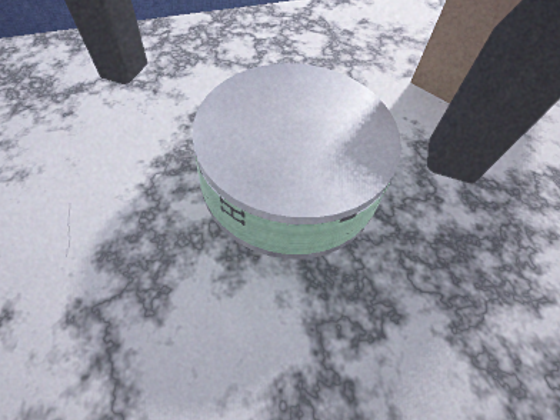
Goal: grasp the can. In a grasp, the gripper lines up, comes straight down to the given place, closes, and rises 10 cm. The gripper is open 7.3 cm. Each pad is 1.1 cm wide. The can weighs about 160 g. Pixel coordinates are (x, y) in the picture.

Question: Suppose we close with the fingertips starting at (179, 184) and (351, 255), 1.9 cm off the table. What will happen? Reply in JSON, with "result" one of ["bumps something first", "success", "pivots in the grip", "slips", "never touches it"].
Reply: {"result": "slips"}
